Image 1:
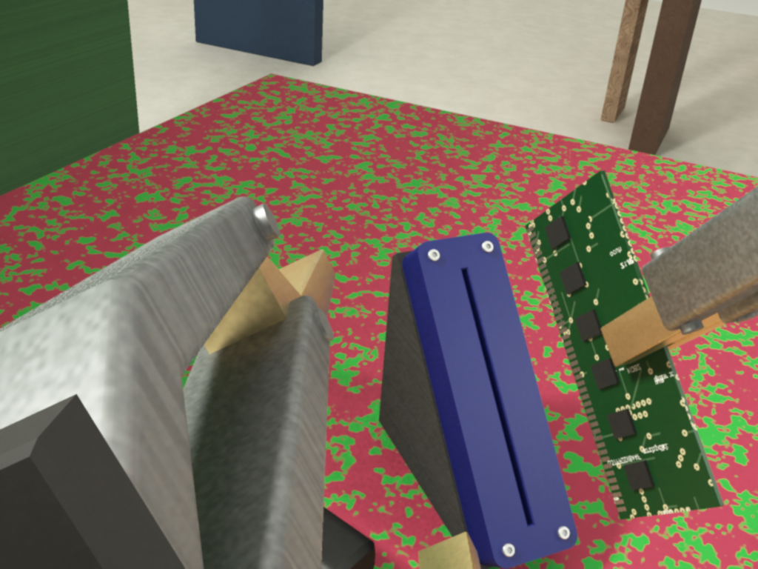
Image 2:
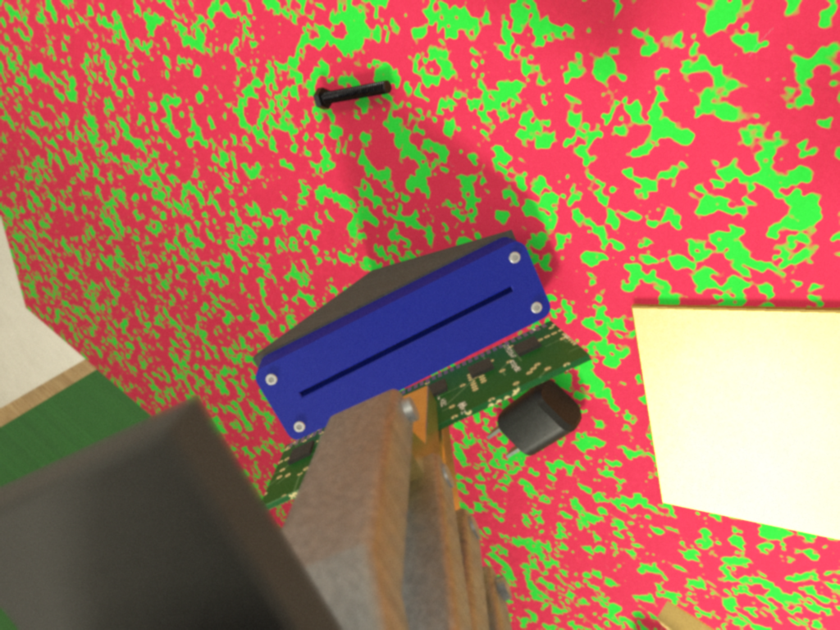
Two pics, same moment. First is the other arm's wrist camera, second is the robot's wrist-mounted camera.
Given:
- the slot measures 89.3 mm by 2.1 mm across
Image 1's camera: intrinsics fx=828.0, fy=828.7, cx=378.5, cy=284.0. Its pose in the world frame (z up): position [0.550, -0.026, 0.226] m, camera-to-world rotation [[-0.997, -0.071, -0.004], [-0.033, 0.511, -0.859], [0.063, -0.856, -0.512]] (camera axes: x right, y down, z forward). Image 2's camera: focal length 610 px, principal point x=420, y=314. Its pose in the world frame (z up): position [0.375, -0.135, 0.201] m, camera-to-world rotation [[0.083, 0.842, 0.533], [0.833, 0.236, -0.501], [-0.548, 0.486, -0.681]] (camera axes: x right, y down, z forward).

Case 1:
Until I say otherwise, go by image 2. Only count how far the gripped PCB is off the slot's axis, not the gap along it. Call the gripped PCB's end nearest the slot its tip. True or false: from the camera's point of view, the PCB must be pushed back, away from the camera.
True
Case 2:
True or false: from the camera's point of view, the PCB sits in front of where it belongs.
True
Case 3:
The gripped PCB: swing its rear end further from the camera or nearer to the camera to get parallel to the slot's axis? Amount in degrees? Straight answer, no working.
4° further
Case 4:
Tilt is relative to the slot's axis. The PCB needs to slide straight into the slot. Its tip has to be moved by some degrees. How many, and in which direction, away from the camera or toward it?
4 degrees, toward the camera.
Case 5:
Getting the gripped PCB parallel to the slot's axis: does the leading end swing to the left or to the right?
left
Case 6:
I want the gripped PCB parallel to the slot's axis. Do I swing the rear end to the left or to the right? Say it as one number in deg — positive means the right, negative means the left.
5
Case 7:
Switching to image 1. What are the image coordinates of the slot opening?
x=496, y=393
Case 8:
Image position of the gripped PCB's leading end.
x=572, y=365
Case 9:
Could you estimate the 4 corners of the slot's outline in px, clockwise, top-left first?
x=463, y=273, x=468, y=272, x=532, y=518, x=527, y=520
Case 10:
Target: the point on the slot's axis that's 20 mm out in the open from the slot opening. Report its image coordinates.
x=525, y=385
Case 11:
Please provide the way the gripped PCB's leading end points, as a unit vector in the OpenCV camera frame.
[-0.38, 0.33, 0.87]
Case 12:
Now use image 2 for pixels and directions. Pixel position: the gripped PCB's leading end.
x=417, y=385
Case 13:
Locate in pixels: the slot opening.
x=407, y=341
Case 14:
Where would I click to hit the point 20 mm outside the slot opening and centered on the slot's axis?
x=413, y=358
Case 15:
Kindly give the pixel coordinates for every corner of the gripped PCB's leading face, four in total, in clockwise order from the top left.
x=292, y=441, x=543, y=323, x=546, y=328, x=295, y=446
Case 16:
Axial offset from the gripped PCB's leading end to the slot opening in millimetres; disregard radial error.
47 mm
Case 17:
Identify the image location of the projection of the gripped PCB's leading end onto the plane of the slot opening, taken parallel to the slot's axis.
x=401, y=342
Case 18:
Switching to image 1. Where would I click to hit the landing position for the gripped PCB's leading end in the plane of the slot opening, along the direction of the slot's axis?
x=497, y=387
